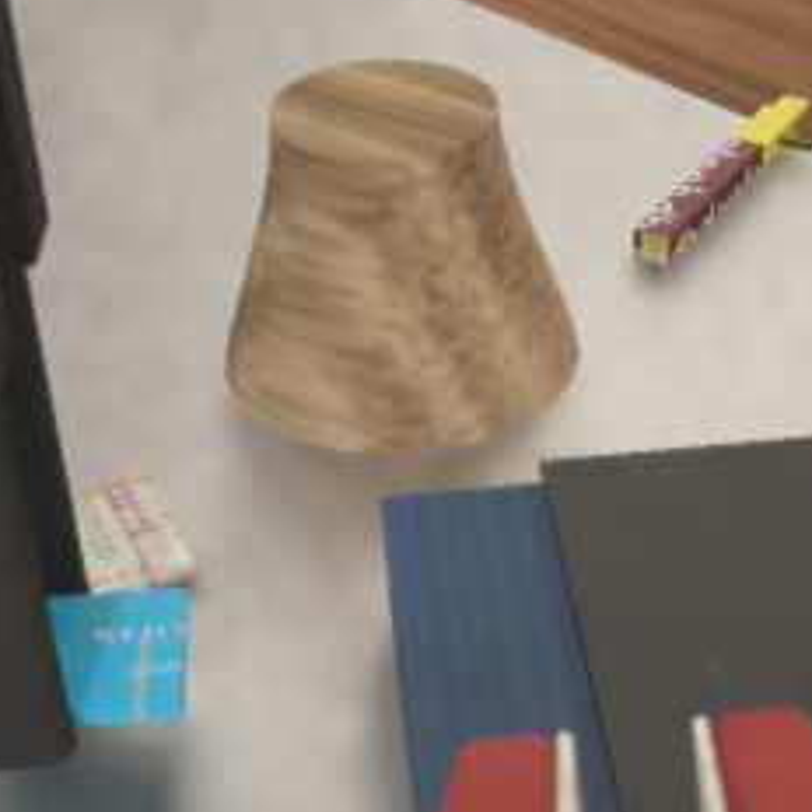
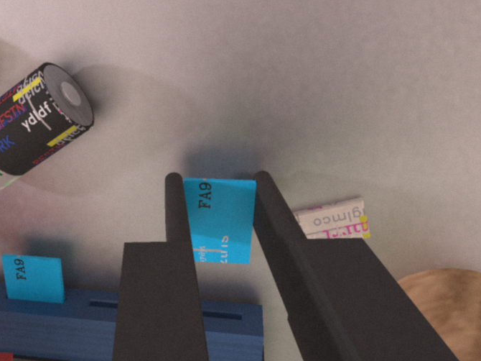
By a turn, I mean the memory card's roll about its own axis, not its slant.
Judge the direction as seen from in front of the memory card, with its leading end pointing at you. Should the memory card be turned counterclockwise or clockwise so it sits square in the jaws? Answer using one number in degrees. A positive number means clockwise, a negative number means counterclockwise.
6.6
